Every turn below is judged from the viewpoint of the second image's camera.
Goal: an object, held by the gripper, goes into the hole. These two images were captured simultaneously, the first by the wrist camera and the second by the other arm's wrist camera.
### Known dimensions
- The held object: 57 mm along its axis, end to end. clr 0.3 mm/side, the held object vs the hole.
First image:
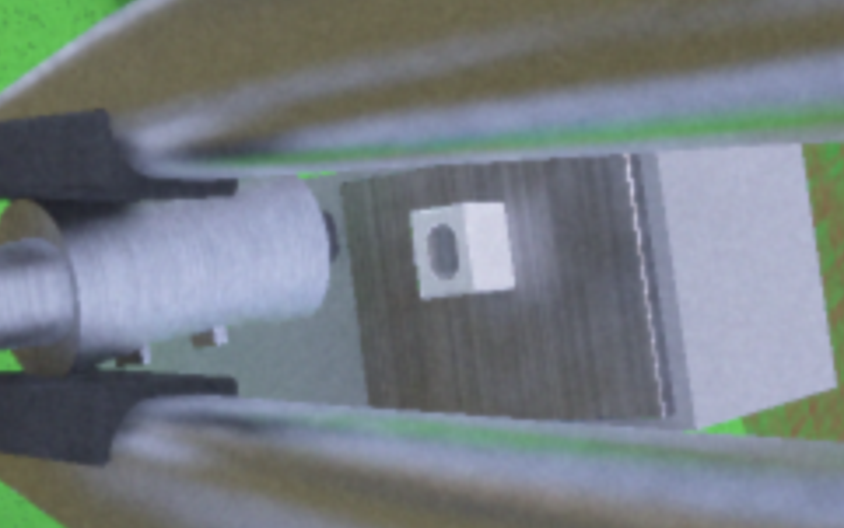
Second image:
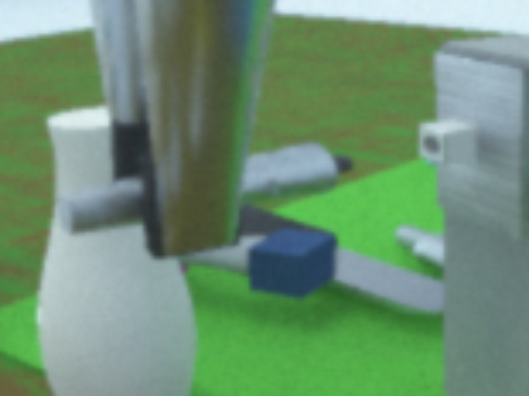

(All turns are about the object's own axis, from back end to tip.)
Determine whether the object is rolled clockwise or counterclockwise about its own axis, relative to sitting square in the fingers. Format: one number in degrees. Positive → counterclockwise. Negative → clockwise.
+7
